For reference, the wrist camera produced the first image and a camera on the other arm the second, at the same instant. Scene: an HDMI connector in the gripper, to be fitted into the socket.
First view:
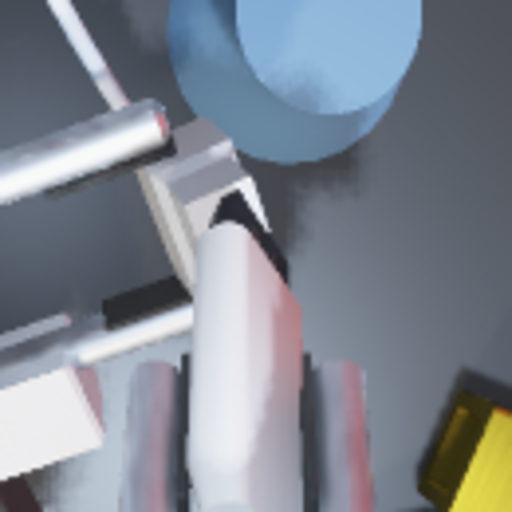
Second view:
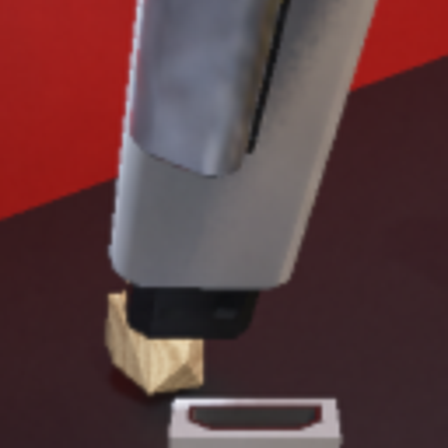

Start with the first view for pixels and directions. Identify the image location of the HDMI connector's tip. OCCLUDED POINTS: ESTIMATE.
x=249, y=232
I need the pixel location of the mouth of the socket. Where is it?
x=239, y=252
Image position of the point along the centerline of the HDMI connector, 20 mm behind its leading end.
x=250, y=336
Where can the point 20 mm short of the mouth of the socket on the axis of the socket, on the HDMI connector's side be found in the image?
x=288, y=304
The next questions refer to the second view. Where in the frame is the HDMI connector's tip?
x=188, y=325
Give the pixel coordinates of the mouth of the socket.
x=254, y=417
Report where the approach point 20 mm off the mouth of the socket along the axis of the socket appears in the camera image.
x=255, y=247
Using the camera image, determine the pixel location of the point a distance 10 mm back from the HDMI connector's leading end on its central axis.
x=203, y=256
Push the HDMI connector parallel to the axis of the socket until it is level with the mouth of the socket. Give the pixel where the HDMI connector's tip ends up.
x=191, y=417
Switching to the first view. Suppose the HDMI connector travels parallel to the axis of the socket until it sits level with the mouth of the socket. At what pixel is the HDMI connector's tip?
x=223, y=205
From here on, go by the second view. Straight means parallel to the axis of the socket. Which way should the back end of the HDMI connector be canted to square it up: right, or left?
It should be canted left.
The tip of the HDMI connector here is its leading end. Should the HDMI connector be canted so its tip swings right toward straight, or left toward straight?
Right
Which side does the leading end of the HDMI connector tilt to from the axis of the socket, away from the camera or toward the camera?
Away
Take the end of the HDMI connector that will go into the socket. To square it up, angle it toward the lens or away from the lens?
Toward the lens
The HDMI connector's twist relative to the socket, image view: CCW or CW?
CCW
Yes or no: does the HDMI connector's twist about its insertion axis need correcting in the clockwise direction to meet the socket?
Yes
